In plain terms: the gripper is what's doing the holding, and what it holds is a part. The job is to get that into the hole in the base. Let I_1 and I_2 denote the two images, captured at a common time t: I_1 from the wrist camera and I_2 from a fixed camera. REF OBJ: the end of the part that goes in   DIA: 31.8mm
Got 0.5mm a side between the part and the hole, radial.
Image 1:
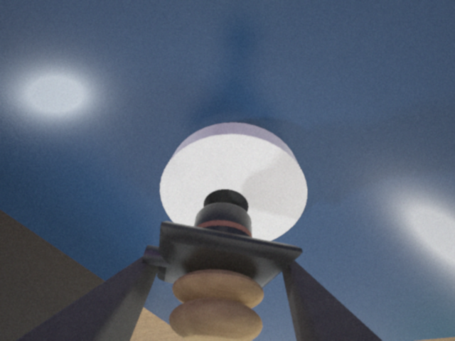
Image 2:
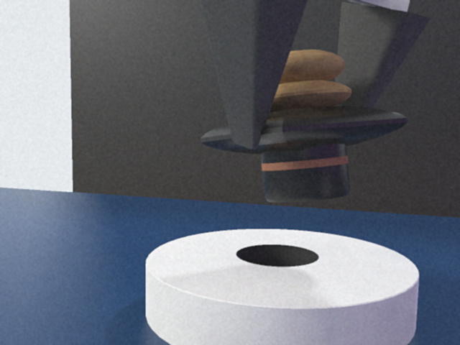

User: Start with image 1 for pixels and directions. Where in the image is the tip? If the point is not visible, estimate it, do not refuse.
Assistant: (223, 219)
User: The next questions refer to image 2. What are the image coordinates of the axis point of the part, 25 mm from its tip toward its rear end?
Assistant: (301, 130)
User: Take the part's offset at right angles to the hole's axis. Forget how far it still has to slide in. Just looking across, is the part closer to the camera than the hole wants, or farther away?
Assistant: closer
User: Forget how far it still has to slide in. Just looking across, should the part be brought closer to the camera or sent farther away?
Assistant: farther away
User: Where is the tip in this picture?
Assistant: (307, 197)
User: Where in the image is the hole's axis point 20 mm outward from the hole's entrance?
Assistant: (278, 204)
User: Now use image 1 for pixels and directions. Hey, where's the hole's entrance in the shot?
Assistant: (225, 206)
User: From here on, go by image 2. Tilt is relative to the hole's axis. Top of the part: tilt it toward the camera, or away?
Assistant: Toward
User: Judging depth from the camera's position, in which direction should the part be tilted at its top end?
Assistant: Toward the camera's position
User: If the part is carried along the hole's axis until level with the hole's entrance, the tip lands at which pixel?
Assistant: (305, 261)
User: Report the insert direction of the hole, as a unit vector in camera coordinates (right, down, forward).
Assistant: [-0.02, 0.99, 0.13]
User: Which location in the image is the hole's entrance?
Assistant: (277, 254)
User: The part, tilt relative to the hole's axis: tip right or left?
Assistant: right
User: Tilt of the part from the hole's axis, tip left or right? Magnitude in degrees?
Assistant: 7.0° right
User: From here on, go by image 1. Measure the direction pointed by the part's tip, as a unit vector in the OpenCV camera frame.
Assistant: [0.05, -0.65, 0.76]
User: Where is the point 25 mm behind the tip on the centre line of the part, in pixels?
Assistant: (220, 264)
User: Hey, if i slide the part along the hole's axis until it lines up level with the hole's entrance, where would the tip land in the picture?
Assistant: (226, 192)
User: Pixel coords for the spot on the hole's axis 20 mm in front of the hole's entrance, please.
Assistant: (223, 228)
